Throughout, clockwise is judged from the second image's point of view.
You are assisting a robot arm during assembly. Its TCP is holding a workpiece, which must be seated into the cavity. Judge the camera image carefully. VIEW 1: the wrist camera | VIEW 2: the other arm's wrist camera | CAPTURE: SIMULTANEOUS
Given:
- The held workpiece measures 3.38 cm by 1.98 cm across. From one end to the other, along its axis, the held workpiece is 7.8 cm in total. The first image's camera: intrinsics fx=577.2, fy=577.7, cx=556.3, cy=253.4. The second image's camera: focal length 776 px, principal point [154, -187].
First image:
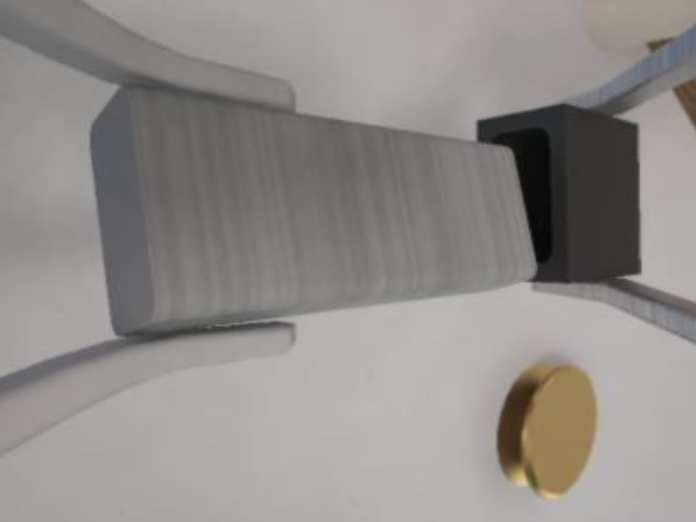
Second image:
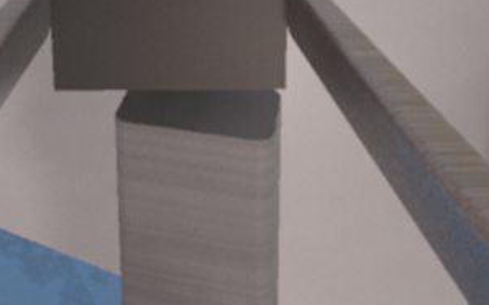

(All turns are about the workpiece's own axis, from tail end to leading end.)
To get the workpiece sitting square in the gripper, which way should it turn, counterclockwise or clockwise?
Counterclockwise

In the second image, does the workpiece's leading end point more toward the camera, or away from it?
Toward

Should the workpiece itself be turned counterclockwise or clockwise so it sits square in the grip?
Counterclockwise
